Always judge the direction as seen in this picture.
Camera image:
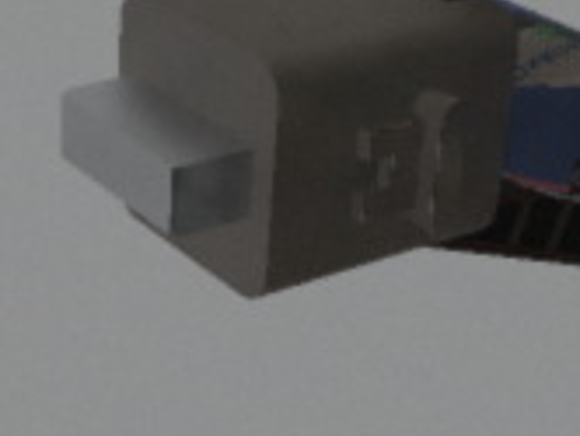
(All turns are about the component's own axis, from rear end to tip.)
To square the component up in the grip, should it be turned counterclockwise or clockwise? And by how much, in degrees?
13.5 degrees clockwise
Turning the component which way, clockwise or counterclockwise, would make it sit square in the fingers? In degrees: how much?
13.5 degrees clockwise
